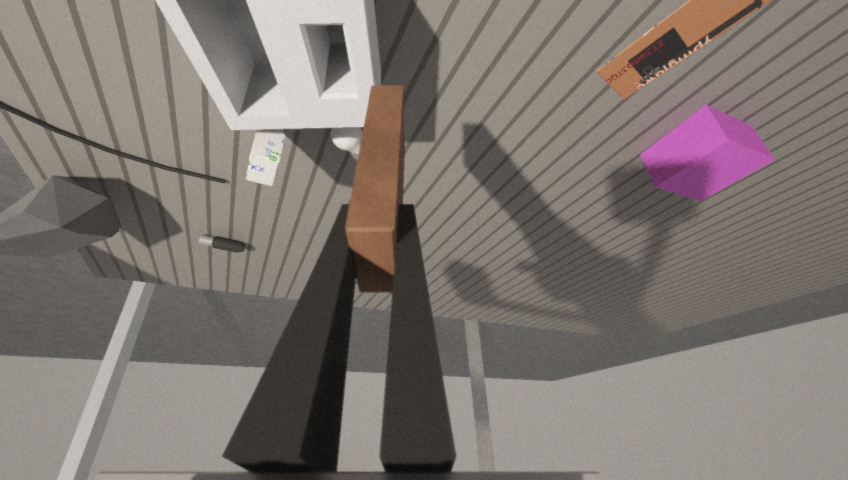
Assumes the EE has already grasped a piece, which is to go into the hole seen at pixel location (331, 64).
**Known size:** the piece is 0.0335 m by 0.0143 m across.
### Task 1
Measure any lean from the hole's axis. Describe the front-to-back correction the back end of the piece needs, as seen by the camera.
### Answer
Leaning away from the camera
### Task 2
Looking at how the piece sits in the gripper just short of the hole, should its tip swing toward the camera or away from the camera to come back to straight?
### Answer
Its tip should swing 11° toward the camera.
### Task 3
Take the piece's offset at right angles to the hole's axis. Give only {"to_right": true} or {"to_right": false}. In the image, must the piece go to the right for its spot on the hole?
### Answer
{"to_right": false}
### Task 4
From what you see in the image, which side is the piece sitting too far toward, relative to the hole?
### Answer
The right
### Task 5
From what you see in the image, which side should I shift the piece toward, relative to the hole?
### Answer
The left
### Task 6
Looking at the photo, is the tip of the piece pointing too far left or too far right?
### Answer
It's pointing too far right.
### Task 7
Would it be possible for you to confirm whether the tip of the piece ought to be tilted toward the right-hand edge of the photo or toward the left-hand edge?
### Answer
It ought to be tilted toward the left-hand edge.
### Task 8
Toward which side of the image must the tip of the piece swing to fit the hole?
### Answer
Left
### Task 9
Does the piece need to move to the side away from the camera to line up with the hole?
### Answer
No
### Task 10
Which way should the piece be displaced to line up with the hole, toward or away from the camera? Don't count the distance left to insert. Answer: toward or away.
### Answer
toward
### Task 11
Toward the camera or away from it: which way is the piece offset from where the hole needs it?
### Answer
Away
